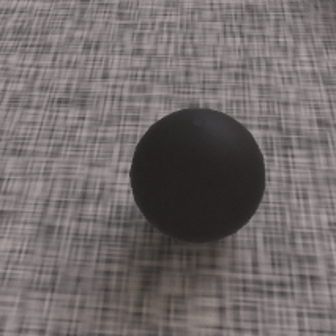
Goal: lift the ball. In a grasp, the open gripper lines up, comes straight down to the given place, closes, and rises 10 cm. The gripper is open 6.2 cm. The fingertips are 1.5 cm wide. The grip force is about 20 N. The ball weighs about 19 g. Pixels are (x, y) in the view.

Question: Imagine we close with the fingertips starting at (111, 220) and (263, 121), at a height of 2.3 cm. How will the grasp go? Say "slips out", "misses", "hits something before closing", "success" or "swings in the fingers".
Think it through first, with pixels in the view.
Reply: Way in: clear.
The fingers overlap it by 1.6 cm from their tips.
Width at the pads: 3.8 cm
Once gripped, the pads press on it about 10° from head-on.
Weight: about 19 g
Center of mass: (197, 175), 0.1 cm horizontally from the middle of where it's gripped
The pads can hold that.
Answer: success
